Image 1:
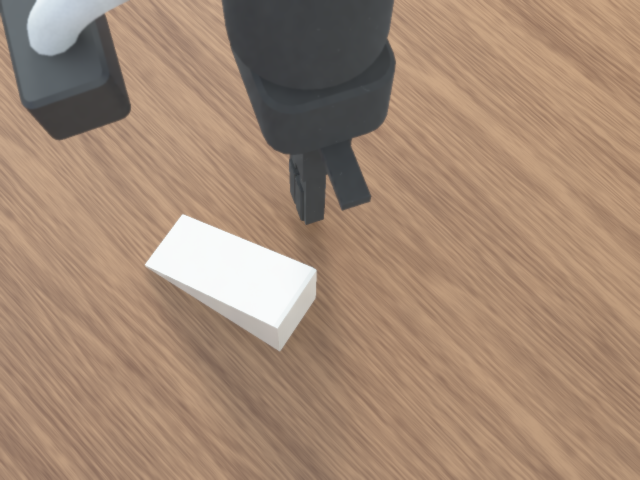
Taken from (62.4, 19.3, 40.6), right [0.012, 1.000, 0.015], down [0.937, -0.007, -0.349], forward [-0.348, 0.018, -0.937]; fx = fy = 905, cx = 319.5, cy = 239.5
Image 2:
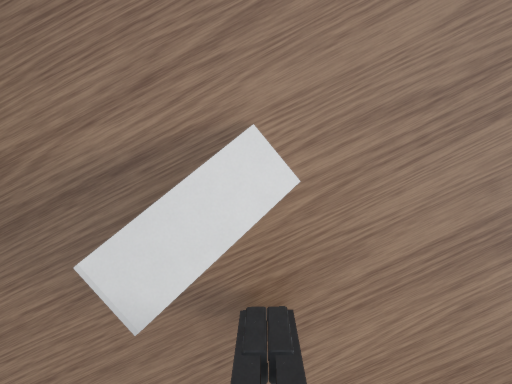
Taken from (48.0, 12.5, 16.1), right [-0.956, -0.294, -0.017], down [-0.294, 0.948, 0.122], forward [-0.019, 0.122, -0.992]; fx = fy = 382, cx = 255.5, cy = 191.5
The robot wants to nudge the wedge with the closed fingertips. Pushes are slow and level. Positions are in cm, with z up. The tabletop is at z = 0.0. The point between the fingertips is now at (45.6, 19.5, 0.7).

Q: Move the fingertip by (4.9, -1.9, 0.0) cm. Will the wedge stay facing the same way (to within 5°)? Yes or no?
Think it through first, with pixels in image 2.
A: The push goes from (266, 319) to (168, 243).
In image 2, it goes mostly left.
The center of mass is at (182, 232). Projected to the push's height, it's at (185, 229).
The push's line passes below the center of mass.
Pushing left, below the center of mass, turns it clockwise.
Answer: No

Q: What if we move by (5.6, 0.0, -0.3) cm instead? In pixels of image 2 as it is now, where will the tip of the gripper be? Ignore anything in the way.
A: (141, 279)
